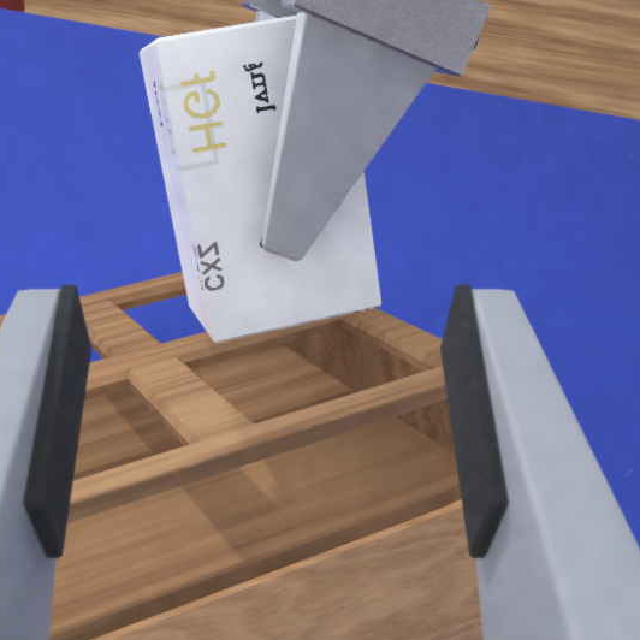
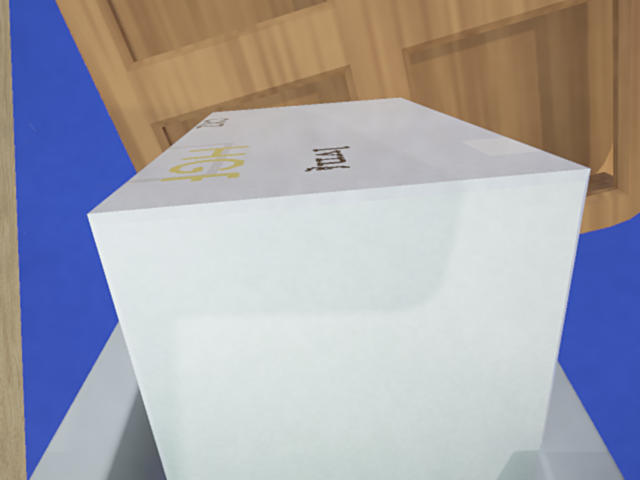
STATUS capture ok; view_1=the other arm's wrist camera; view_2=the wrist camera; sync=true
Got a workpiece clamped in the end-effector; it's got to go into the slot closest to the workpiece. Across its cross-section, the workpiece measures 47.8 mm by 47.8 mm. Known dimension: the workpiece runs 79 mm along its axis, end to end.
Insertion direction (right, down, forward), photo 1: [0.12, 0.92, 0.38]
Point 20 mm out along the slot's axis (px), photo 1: [296, 295]
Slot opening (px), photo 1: [304, 360]
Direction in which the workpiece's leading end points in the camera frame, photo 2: [-0.09, -0.39, 0.92]
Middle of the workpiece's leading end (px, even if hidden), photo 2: [314, 194]
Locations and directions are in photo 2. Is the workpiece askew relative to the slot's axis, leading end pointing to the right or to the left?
Left
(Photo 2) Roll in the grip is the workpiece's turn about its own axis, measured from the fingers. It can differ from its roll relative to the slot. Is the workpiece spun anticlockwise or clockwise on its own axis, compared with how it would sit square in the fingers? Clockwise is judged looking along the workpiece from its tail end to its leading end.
Anticlockwise
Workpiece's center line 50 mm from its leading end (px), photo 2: [332, 278]
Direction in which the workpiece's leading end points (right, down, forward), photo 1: [0.17, 0.94, 0.30]
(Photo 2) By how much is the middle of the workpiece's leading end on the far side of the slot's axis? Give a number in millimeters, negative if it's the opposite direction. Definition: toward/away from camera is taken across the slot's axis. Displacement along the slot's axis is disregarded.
-6.1
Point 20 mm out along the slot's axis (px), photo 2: [272, 216]
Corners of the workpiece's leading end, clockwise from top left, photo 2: [217, 115], [396, 101], [396, 260], [243, 276]
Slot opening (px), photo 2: [280, 192]
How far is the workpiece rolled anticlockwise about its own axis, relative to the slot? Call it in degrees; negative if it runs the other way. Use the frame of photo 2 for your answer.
-12
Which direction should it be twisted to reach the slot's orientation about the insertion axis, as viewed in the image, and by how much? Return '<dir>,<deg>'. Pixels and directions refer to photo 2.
counterclockwise,12
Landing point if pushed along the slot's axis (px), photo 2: [315, 180]
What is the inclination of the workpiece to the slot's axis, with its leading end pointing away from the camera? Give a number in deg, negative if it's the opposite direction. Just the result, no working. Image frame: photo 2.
3
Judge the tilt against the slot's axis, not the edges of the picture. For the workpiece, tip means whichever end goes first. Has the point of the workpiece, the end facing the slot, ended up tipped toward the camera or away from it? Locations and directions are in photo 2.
Away from it
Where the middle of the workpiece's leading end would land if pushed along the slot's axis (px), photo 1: [284, 349]
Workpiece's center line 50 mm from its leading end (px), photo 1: [250, 137]
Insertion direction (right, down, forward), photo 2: [0.00, -0.43, 0.90]
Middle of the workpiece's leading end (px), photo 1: [279, 308]
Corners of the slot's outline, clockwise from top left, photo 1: [183, 356], [340, 313], [438, 363], [257, 419]
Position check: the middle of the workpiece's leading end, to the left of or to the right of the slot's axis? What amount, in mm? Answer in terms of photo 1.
Left, 5.4 mm
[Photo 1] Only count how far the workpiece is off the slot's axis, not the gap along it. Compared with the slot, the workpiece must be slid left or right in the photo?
Right
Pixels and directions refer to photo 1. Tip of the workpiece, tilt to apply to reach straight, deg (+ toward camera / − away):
-5°
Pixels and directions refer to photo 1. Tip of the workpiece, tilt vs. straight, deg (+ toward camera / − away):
5°
